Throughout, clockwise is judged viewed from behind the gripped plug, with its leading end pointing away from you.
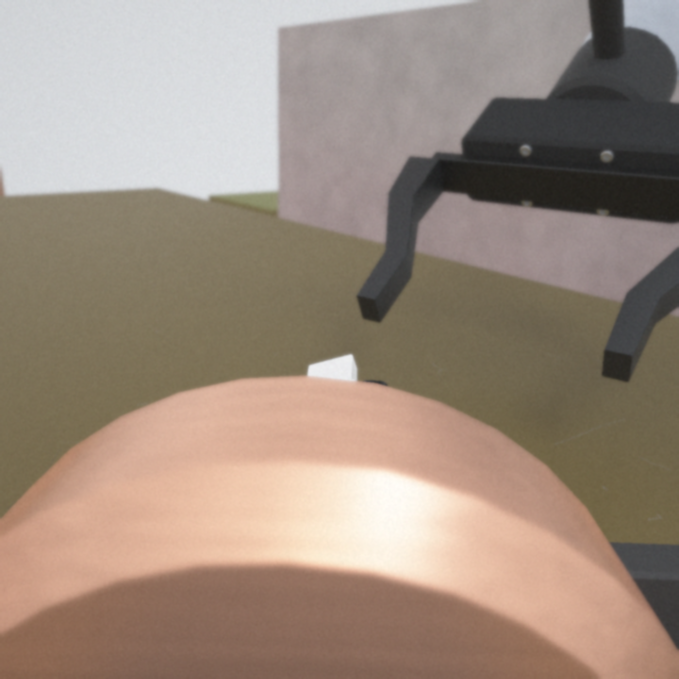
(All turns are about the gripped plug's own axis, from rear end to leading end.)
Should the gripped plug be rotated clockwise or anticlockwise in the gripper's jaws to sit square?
clockwise
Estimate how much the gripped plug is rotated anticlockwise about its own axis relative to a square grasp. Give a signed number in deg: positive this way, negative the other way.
19
